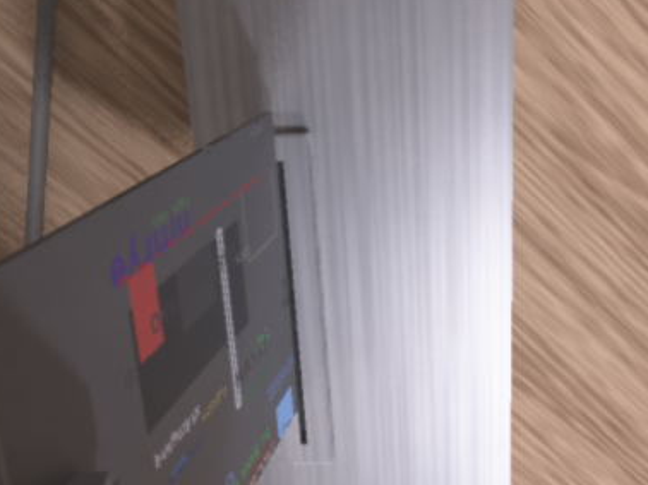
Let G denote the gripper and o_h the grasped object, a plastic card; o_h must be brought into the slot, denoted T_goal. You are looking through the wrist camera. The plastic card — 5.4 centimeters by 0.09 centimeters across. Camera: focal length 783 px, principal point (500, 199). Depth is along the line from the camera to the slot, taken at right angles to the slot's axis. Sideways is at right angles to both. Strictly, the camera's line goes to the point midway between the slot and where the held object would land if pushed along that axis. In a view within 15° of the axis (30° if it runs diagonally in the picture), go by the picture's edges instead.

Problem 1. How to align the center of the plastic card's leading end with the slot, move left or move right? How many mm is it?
Right, 5.0 mm
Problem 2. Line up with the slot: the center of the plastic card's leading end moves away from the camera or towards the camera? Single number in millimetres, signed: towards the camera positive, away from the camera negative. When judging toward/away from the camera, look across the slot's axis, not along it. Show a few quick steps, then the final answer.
Tip at (283, 269), slot at (292, 311)
Gap along the axis ≈ 2.3 mm
Pushed straight in, it lands at (287, 263)
Its miss has a component of 38.8 px towards the camera
Scale that way ≈ 5.22 px/mm
Offset = 38.8 / 5.22 = 7.4 mm
Final answer: -7.4
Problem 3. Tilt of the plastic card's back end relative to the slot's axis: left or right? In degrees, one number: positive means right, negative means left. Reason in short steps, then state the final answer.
Tip at (283, 269)
50 mm back along its center line: (127, 451)
If it were straight, that would be at (159, 452)
The difference has a component of 28.6 px left
At about 9.54 px/mm, that's 28.6 / 9.54 = 3.0 mm
Its back end leans asin(3.0 / 50) = 3° that way, so its tip points right
Final answer: -3
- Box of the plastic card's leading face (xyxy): [267, 119, 297, 401]
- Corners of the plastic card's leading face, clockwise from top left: (267, 119), (273, 119), (297, 401), (293, 401)
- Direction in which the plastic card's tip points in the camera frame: [0.07, -0.31, 0.95]
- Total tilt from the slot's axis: 4 deg
